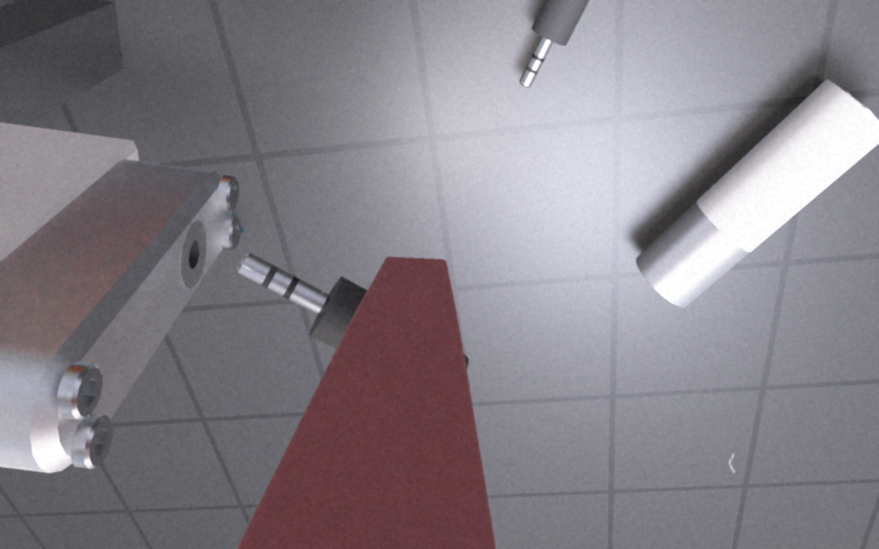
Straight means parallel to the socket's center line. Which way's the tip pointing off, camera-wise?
Toward the camera.
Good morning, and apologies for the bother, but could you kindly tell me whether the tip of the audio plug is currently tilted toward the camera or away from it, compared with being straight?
Toward
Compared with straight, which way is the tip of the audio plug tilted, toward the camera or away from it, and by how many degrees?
Toward the camera, 13°
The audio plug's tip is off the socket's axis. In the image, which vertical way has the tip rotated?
Up
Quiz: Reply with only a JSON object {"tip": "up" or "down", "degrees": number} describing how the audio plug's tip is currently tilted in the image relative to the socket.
{"tip": "up", "degrees": 21}
